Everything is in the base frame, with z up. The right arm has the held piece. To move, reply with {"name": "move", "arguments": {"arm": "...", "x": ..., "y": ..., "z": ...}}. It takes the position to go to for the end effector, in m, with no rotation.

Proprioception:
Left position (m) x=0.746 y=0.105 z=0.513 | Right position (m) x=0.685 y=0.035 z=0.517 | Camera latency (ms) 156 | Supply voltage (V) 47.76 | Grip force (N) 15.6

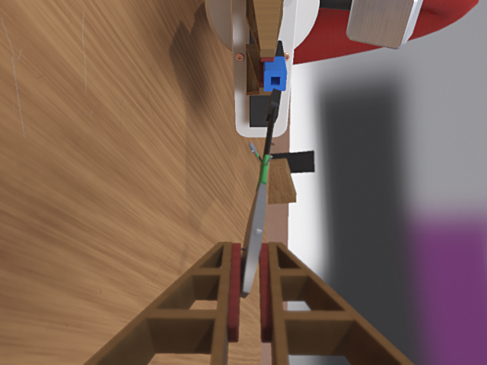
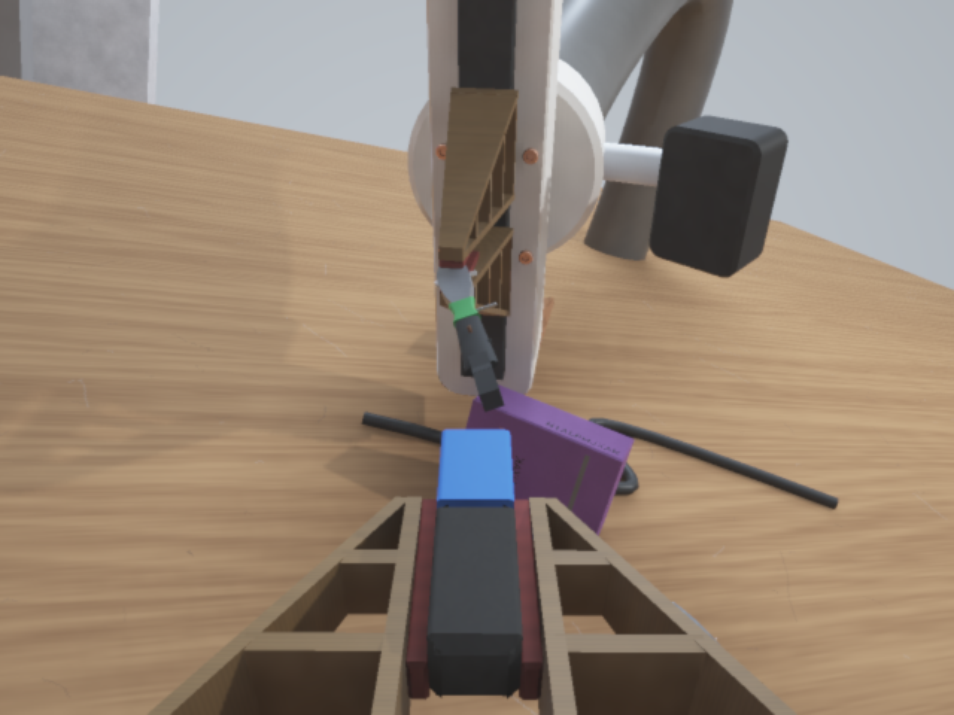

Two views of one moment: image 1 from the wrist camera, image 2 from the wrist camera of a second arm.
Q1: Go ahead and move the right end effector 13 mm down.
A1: {"name": "move", "arguments": {"arm": "right", "x": 0.685, "y": 0.035, "z": 0.504}}
